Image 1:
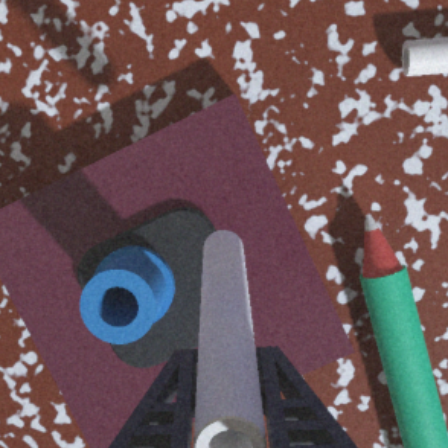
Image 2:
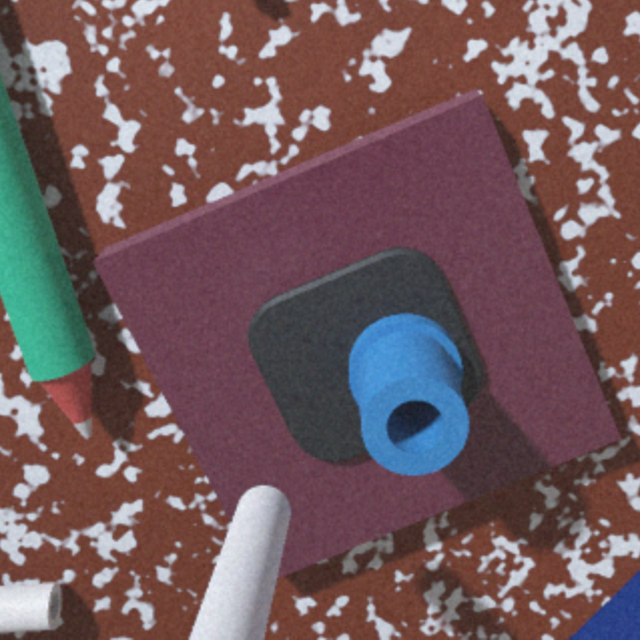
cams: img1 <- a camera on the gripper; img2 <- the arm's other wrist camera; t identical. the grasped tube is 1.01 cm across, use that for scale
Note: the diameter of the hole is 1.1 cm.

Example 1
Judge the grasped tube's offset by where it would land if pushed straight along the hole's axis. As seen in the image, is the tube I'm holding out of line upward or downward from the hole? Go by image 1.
upward
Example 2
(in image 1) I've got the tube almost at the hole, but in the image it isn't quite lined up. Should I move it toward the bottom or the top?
bottom
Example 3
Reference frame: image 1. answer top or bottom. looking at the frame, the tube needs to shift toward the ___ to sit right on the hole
bottom
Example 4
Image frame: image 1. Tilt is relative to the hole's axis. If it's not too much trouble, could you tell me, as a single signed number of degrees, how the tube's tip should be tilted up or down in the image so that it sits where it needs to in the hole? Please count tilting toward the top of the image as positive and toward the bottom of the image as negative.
-10°
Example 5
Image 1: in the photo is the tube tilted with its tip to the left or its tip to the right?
left
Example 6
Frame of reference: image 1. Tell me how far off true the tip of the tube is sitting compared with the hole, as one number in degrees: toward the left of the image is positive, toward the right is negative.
3°
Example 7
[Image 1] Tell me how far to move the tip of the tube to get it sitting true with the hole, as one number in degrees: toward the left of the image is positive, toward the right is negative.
-3°
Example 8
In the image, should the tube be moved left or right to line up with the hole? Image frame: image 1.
Left
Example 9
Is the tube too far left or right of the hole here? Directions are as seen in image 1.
right
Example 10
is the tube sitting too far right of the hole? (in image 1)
yes
